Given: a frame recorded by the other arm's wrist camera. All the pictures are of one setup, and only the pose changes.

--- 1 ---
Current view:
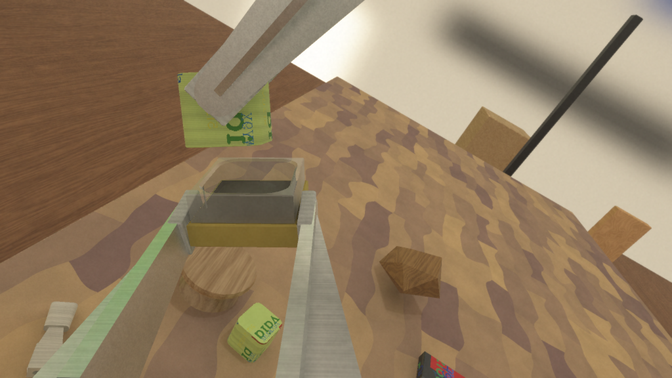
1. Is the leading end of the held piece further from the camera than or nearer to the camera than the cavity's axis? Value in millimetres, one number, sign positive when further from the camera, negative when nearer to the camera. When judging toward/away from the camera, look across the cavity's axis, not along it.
-2.6

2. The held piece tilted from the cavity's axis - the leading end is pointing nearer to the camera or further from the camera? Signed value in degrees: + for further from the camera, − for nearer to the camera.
-14
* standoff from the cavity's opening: 15.5 mm

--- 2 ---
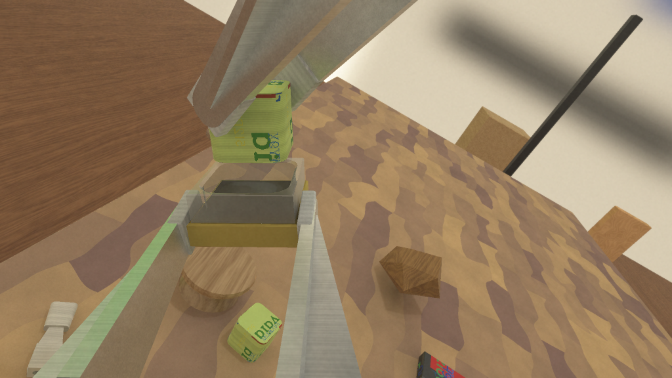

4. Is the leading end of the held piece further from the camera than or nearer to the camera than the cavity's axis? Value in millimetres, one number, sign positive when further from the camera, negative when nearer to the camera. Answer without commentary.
-0.8

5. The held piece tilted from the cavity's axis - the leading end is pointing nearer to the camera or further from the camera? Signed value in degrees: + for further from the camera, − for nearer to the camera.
0
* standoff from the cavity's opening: 11.1 mm

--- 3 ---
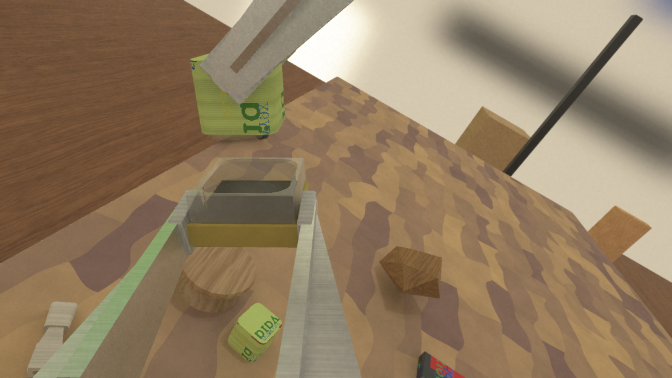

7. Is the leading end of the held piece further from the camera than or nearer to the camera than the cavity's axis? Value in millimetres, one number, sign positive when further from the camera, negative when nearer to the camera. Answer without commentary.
0.0

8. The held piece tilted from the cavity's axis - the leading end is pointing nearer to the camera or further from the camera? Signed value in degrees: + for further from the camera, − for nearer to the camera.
0
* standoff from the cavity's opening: 22.5 mm

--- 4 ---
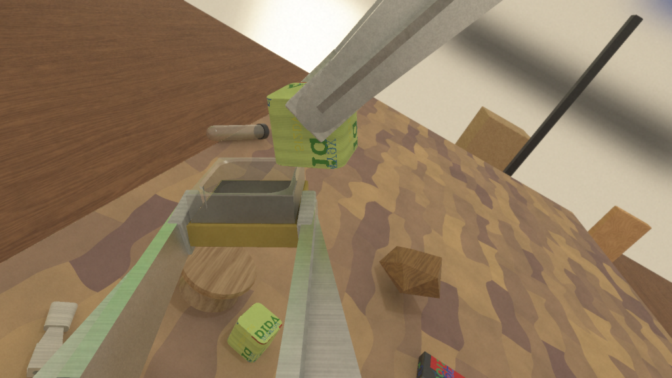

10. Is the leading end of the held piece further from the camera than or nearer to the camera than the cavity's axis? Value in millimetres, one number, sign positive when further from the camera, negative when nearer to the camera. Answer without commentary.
-5.7

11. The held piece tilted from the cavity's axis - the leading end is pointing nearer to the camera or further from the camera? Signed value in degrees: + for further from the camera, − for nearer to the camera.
1
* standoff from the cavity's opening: 10.0 mm

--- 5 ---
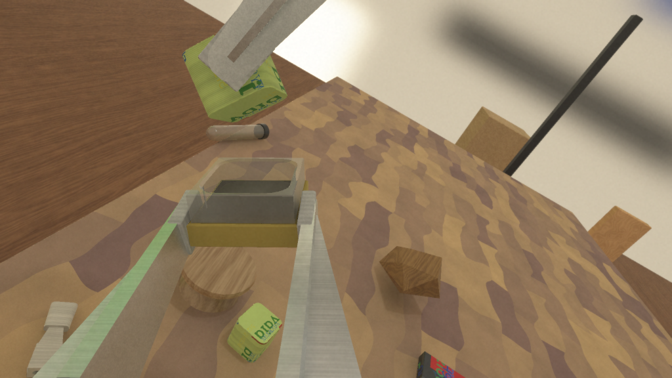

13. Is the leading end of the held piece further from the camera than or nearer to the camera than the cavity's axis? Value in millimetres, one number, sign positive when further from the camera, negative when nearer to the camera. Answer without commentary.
8.9

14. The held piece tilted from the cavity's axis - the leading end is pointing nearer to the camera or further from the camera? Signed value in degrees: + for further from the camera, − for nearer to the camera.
-28
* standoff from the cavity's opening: 28.1 mm

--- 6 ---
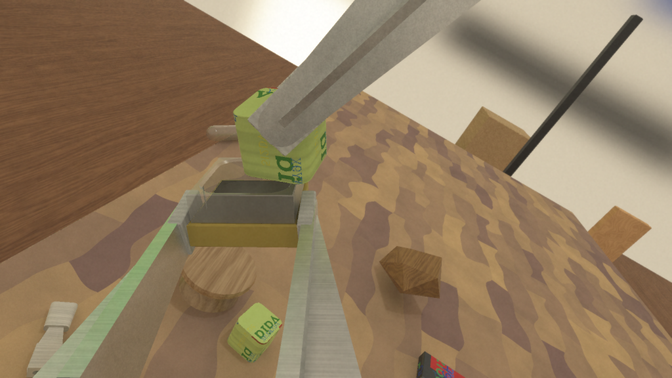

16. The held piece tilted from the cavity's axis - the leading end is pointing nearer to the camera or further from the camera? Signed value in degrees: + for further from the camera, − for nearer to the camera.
11
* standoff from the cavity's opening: 5.7 mm

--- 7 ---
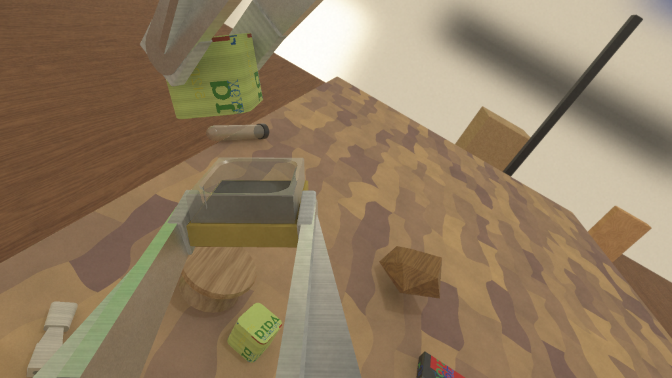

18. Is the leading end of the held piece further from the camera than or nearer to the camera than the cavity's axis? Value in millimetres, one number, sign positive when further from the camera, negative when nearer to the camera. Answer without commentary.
3.2

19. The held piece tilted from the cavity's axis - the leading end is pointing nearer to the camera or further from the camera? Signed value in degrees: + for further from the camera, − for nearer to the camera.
-3
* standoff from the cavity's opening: 29.3 mm
